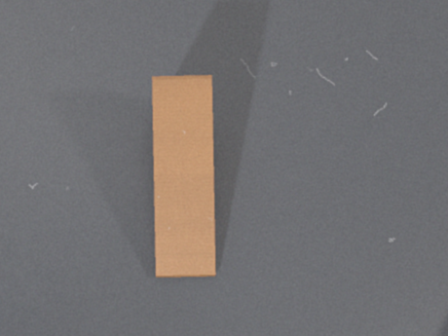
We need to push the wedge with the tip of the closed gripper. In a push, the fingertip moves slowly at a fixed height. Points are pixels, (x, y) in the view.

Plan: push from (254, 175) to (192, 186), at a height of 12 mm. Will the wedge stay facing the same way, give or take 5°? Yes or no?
No
